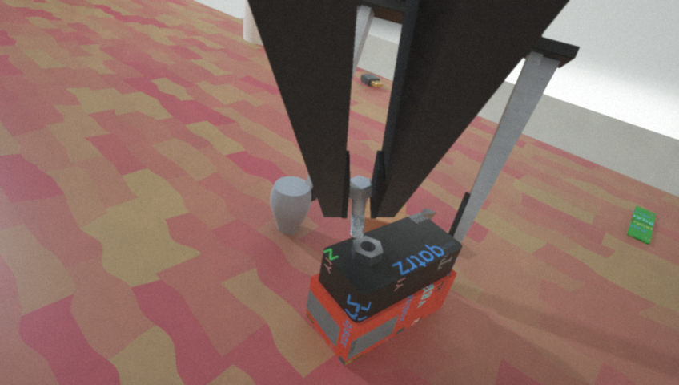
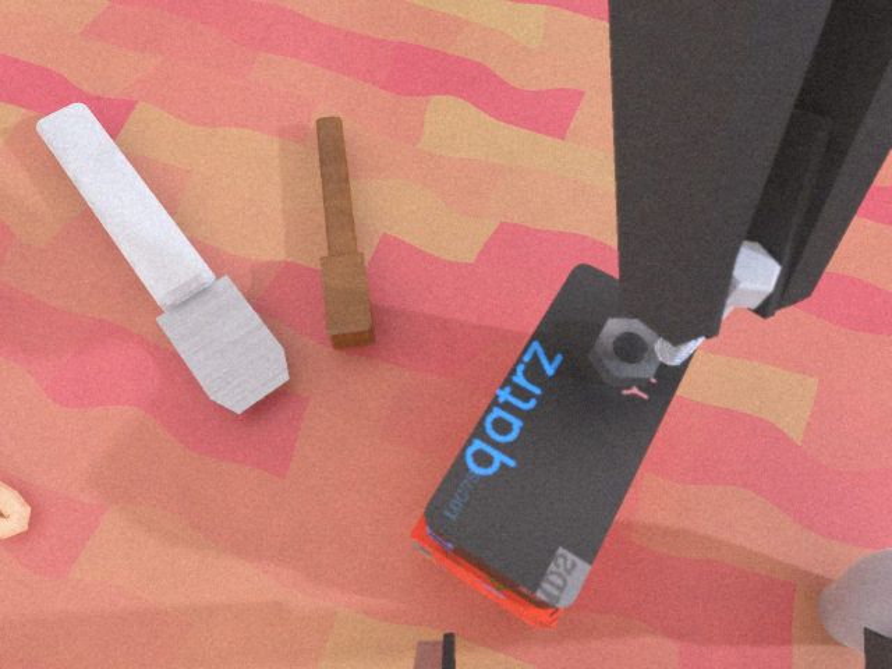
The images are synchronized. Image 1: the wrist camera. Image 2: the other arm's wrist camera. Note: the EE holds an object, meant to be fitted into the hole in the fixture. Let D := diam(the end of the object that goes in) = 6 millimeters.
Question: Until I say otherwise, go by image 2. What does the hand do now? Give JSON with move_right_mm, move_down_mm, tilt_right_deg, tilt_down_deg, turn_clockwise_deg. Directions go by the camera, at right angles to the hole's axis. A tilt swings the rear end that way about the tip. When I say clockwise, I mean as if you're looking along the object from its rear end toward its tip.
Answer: {"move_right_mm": -6.4, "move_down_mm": -2.1, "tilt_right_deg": -6, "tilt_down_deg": 6, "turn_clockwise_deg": 0}
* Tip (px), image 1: (356, 233)
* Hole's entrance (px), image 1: (367, 246)
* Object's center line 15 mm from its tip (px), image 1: (358, 207)
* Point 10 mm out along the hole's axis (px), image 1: (372, 228)
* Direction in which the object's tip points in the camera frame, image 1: [0.00, 0.79, 0.61]
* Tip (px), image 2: (669, 352)
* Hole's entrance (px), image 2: (630, 347)
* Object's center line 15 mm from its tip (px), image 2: (708, 308)
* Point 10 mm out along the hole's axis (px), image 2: (646, 324)
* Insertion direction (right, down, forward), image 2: [-0.02, 0.42, 0.91]
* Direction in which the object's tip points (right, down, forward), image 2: [-0.13, 0.52, 0.85]
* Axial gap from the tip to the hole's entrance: 2.6 mm
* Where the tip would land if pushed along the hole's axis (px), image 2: (664, 357)
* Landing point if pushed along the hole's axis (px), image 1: (355, 238)

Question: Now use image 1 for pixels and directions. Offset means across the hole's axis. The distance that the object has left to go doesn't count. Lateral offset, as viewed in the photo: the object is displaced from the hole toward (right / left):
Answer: Left

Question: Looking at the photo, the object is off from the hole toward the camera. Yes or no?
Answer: No
